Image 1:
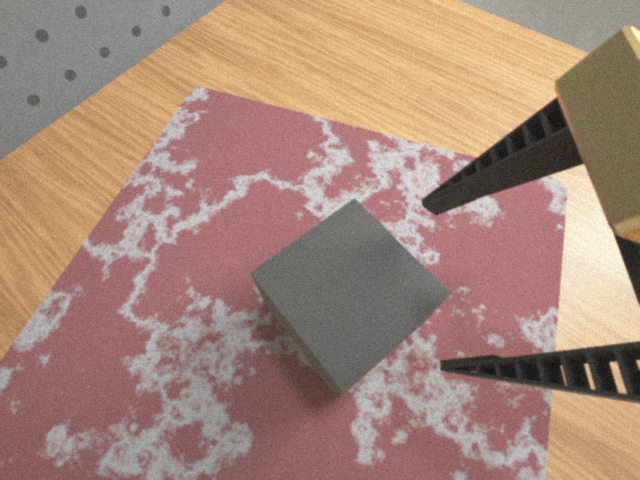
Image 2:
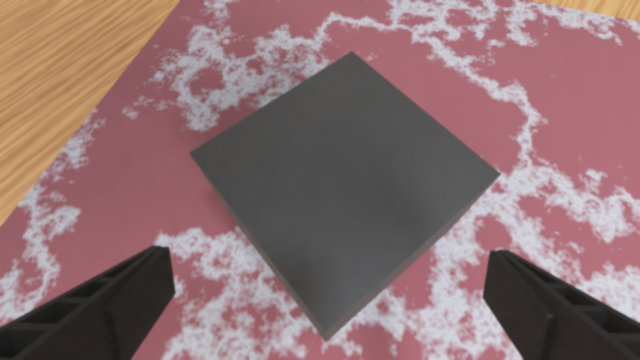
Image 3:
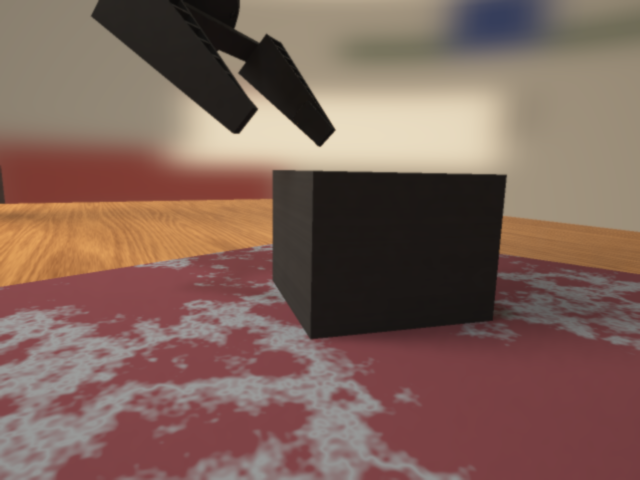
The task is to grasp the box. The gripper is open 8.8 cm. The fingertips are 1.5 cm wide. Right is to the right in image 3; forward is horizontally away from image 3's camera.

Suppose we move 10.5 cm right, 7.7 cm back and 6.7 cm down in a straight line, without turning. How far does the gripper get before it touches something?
About 3.9 cm
